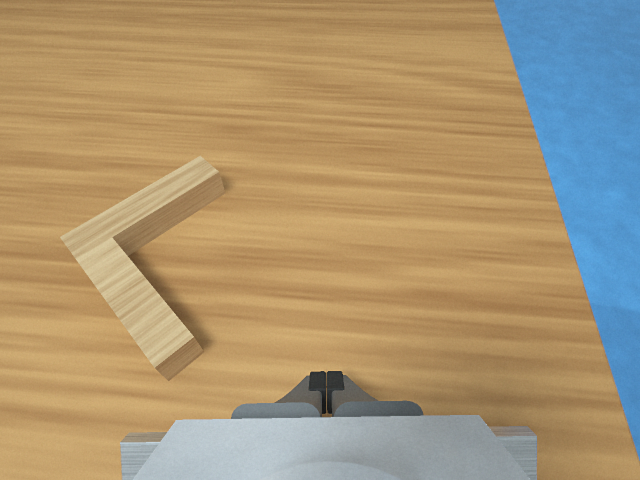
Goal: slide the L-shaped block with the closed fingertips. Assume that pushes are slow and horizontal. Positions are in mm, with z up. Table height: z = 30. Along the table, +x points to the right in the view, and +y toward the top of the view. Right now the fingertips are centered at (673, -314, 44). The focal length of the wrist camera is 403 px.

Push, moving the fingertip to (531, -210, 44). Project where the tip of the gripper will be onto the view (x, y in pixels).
(77, 199)

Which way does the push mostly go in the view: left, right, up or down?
left

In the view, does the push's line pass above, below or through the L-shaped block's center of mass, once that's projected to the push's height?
Through it

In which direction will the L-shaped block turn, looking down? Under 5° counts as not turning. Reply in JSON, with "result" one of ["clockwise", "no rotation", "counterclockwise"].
{"result": "no rotation"}

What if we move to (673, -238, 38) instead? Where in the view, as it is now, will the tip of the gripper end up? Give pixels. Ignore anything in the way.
(325, 241)

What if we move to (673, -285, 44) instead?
(325, 317)

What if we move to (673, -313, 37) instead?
(326, 384)

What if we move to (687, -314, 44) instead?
(362, 382)
